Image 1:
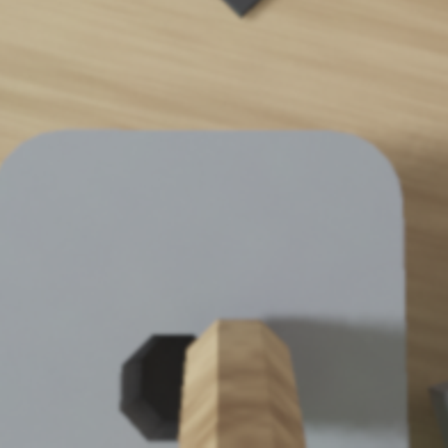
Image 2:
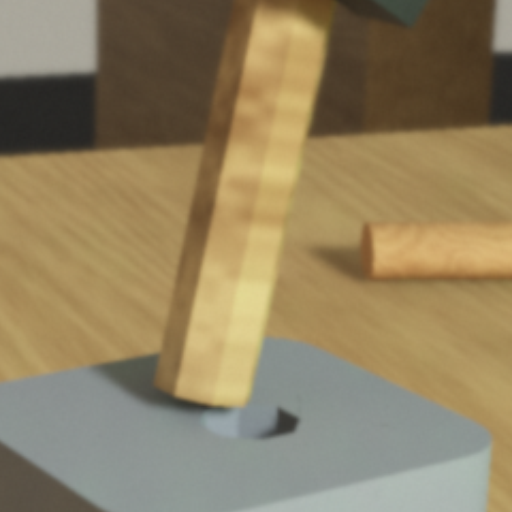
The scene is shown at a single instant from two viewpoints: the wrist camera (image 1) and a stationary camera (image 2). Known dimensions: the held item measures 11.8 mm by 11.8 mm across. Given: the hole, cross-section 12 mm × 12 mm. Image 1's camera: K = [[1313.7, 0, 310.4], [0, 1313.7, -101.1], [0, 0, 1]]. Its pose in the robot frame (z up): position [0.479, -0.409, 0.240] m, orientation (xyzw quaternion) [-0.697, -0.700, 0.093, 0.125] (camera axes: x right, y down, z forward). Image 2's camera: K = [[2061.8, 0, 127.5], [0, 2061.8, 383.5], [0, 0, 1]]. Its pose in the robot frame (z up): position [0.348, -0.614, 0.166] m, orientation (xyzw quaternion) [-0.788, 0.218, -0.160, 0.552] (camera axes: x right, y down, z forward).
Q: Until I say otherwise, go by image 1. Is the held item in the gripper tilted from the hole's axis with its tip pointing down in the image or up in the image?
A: Up
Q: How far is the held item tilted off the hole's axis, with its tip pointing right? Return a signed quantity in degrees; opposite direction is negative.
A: -1
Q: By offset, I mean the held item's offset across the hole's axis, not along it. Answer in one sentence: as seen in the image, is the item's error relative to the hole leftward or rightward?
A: Its error is rightward.
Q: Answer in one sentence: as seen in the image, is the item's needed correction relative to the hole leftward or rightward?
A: Its needed correction is leftward.
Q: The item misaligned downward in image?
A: No
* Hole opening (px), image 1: (171, 387)
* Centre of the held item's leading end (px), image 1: (238, 369)
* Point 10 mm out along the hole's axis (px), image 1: (166, 392)
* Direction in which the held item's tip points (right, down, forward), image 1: [-0.07, 0.07, 1.00]
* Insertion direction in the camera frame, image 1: [-0.05, 0.30, 0.95]
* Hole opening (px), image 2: (249, 420)
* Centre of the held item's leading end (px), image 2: (201, 393)
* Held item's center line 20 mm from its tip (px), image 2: (234, 239)
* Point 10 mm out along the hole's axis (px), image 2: (252, 344)
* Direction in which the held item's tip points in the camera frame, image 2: [-0.20, 0.96, 0.20]
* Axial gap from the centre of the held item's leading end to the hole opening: 1.6 mm
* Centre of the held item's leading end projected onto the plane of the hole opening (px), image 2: (201, 404)
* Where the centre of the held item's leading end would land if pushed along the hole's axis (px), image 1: (238, 369)
